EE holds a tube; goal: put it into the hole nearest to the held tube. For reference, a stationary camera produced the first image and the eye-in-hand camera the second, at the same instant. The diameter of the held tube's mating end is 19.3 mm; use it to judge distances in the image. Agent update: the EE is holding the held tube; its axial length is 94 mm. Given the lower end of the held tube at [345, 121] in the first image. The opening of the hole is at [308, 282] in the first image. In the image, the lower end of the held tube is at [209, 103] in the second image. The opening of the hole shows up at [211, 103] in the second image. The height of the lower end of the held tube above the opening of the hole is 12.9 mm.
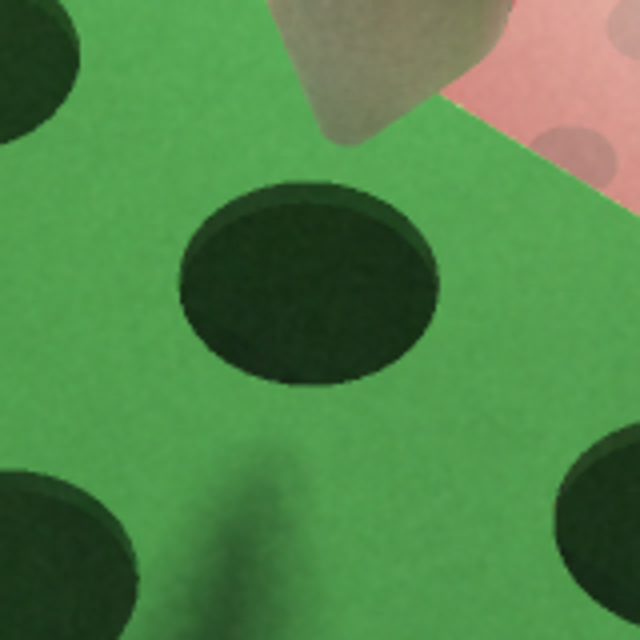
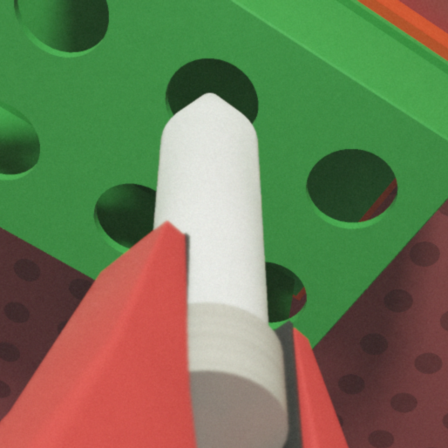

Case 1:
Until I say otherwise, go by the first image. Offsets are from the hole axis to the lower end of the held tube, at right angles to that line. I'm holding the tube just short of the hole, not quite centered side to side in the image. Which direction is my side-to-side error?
Rightward.
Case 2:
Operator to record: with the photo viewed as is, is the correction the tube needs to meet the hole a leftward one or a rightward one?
Leftward
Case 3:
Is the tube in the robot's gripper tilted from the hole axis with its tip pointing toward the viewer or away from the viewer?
away
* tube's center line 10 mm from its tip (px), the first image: [368, 44]
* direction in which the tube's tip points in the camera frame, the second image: [0.00, -0.66, 0.75]
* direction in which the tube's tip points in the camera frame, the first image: [-0.14, 0.43, 0.89]
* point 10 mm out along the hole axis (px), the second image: [204, 123]
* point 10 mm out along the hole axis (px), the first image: [311, 202]
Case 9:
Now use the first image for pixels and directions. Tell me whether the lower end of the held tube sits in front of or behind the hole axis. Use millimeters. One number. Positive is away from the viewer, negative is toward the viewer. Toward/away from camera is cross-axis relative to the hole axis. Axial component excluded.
5.9
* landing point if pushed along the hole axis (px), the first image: [341, 227]
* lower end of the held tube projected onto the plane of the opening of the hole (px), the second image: [219, 78]
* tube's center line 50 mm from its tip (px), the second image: [208, 244]
